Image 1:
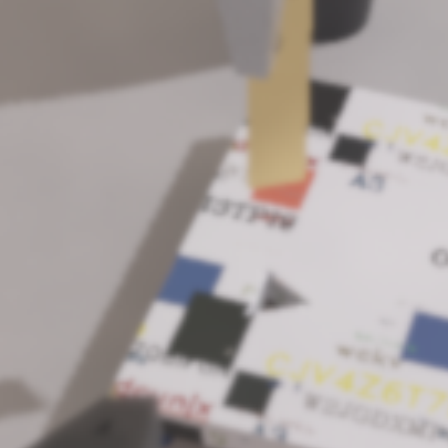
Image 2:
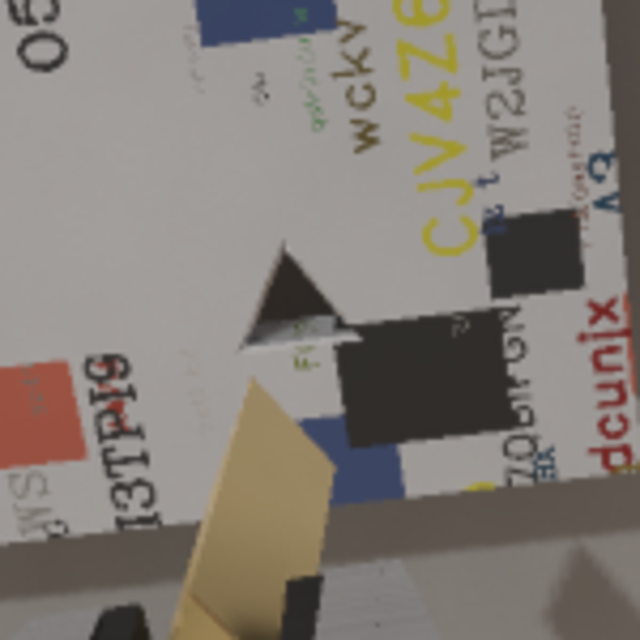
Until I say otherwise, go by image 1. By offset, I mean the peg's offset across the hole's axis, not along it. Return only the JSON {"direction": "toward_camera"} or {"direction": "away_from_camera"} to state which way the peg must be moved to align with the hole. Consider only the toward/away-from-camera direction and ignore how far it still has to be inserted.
{"direction": "toward_camera"}
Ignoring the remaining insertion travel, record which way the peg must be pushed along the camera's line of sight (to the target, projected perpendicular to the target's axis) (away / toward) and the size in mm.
Toward, 0.6 mm
